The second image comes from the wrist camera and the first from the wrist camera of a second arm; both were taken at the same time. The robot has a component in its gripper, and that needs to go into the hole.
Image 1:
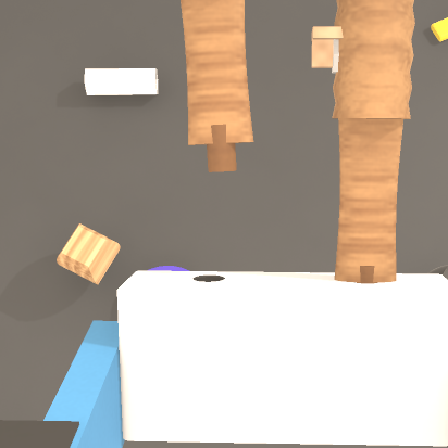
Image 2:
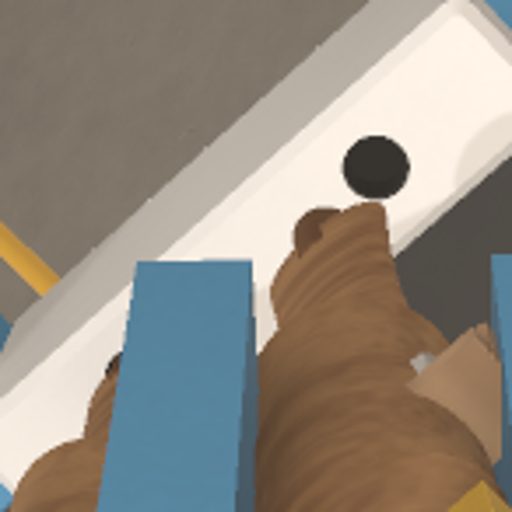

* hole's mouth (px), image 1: (208, 278)
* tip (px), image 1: (222, 171)
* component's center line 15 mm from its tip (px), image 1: (217, 80)
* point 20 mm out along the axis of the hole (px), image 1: (207, 165)
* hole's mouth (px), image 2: (376, 167)
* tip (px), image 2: (324, 235)
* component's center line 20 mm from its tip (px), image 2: (341, 326)
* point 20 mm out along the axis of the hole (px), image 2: (378, 241)
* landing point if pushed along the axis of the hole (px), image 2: (327, 165)
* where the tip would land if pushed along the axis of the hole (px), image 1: (223, 282)
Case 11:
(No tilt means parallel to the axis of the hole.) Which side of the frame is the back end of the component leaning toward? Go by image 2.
Right
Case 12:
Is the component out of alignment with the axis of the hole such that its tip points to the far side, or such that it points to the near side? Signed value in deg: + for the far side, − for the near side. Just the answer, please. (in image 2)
0
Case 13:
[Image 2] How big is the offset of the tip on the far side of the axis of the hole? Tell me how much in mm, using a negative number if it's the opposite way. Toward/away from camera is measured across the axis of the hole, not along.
0
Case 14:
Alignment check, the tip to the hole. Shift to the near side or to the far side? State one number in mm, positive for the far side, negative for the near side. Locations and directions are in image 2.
0
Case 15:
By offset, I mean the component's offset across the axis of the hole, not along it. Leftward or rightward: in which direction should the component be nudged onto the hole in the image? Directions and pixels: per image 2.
Rightward
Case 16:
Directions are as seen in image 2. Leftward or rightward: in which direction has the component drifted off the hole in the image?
Leftward
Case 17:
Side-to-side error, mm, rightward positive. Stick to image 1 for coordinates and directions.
3 mm
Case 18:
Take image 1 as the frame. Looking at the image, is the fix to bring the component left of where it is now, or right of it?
The fix is to bring it left.
